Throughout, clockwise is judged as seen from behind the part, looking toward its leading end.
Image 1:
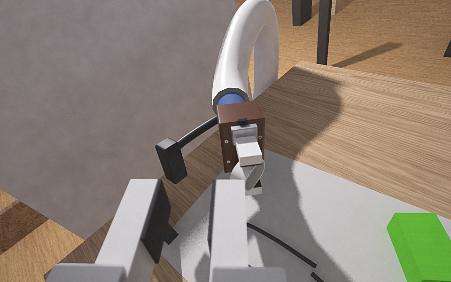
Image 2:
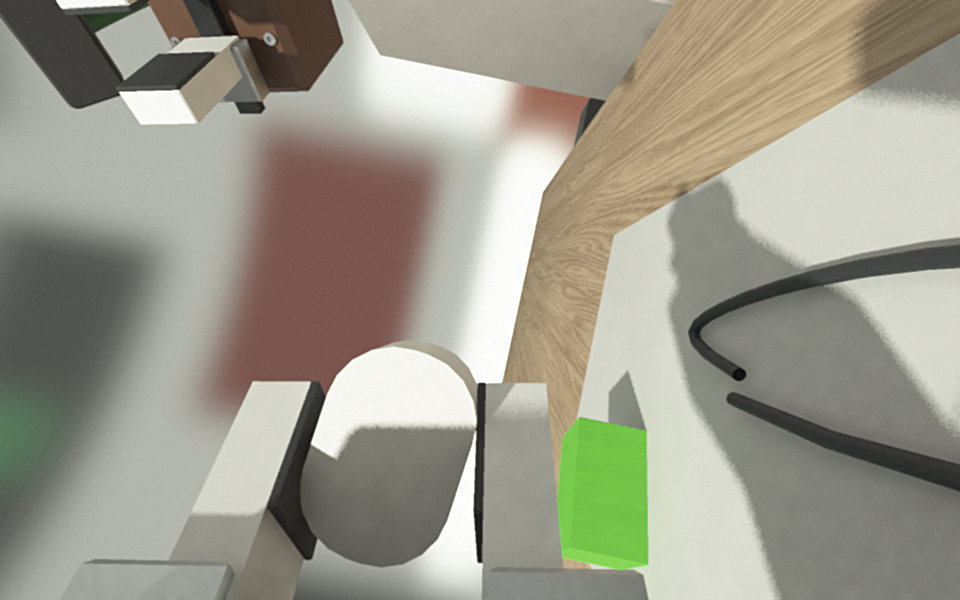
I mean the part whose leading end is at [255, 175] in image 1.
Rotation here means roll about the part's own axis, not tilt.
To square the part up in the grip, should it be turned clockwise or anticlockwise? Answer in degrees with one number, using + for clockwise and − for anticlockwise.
-18
